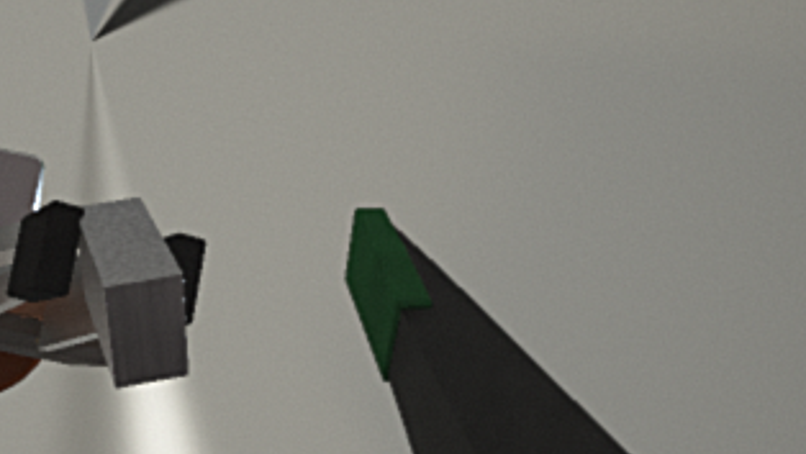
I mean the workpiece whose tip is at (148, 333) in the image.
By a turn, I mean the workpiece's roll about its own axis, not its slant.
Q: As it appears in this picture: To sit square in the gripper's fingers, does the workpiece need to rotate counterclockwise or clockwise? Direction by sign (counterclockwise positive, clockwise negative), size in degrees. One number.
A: -25

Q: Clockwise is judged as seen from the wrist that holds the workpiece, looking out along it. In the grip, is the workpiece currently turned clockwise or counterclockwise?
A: Clockwise

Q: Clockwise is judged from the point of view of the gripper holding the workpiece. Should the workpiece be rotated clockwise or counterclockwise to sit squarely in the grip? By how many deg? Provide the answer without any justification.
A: Counterclockwise, 25°
